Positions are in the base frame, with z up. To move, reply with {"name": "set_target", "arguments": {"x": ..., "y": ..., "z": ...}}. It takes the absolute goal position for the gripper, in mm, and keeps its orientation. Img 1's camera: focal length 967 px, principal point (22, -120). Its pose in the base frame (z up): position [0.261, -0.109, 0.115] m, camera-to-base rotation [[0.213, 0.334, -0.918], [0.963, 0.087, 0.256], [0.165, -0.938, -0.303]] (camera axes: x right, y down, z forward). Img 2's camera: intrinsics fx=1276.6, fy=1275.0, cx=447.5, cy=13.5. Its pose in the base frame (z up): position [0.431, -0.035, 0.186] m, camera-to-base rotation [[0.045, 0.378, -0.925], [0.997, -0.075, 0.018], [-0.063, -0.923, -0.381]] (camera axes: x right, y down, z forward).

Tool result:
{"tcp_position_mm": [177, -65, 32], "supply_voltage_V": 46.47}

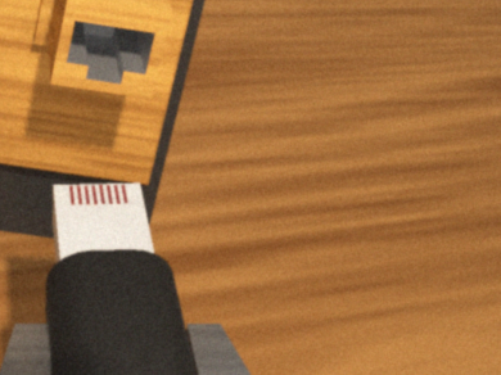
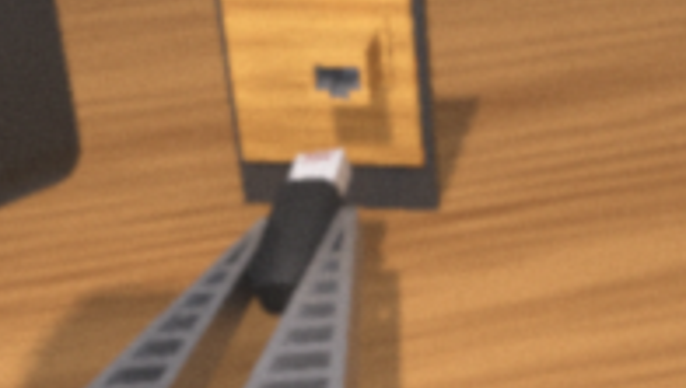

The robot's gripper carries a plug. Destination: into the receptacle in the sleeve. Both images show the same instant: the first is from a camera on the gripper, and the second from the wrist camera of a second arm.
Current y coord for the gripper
-65
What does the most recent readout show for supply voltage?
46.47 V
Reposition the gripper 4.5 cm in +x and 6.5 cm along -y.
{"name": "set_target", "arguments": {"x": 222, "y": -130, "z": 32}}
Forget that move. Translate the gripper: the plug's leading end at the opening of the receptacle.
{"name": "set_target", "arguments": {"x": 161, "y": -61, "z": 47}}
